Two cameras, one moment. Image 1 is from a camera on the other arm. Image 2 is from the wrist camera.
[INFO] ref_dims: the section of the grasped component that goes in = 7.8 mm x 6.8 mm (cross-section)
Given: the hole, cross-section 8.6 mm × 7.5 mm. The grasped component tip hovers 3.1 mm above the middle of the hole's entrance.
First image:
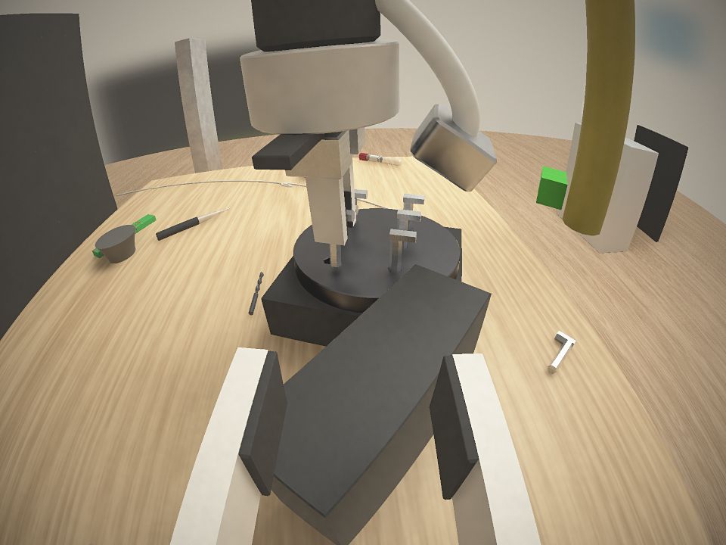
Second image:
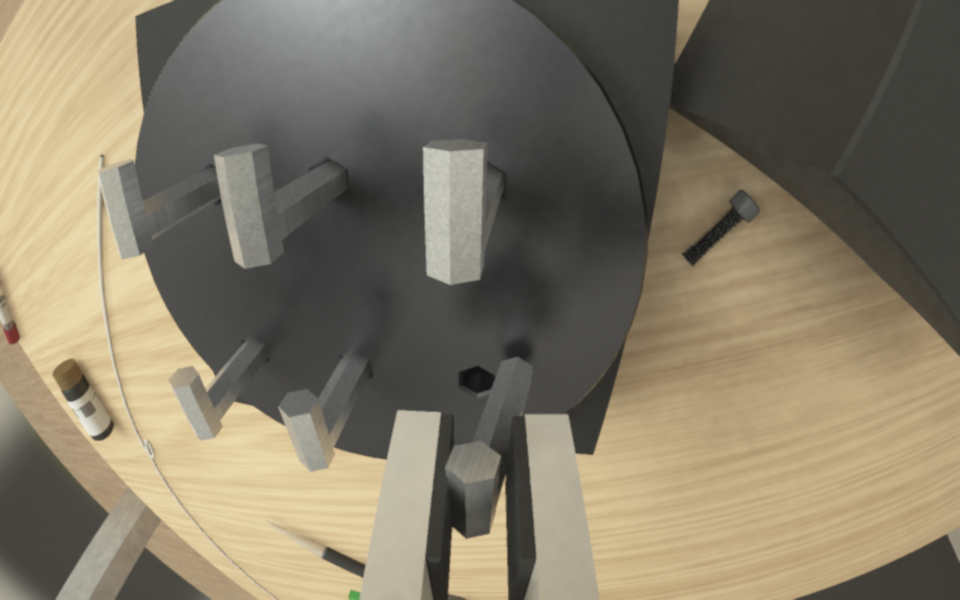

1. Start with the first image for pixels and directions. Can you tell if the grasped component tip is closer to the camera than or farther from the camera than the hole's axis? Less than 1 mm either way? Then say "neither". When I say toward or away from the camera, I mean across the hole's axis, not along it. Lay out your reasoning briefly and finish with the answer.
The first image: leading end at x=335, y=265, hole at x=329, y=260
The second image: leading end at x=517, y=369, hole at x=477, y=382
Let g be the gap along the axis, d the offset away from the first image's camera, and s the offset to the right in the first image
s ≈ 3.8 mm
In the first image it looks -3.5 mm out along the axis: 0.83 g + 0.55 d - 0.01 s = -3.5
In the second image it looks 7.8 mm across the axis (right is positive): -0.88 d - 0.48 s = 7.8
Solving: g = 3.1 mm, d = -10.9 mm
Answer: closer

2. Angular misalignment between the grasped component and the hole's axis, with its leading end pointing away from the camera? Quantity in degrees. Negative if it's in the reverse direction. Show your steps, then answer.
If it were straight, the grasped component would be seen about 56° from end-on
It's seen about 63° from end-on
Its tail end leans 63 - 56 = 7° farther from the camera, so its leading end points closer to the camera
Answer: -7

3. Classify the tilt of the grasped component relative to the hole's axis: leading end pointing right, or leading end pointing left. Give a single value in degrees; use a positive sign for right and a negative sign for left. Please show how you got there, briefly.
Leading end at x=335, y=265
10 mm back along its center line: x=335, y=251
If it were straight, that would be at x=334, y=252
The difference has a component of 0.6 px right
At about 1.54 px/mm, that's 0.6 / 1.54 = 0.4 mm
Its tail end leans asin(0.4 / 10) = 2° that way, so its leading end points left
Answer: -2

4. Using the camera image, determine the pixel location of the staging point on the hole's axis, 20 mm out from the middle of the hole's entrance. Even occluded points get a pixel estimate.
x=327, y=235

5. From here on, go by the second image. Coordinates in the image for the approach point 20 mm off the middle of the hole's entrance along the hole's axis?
x=463, y=447

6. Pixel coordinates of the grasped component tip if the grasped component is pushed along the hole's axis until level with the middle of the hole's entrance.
x=517, y=360

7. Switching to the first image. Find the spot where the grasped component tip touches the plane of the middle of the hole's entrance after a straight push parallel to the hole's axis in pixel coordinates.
x=336, y=269

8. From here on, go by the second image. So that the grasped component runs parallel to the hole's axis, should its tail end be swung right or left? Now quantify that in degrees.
right, 7°

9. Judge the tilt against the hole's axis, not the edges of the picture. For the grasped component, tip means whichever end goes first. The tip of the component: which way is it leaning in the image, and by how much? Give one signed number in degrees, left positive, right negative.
-7°
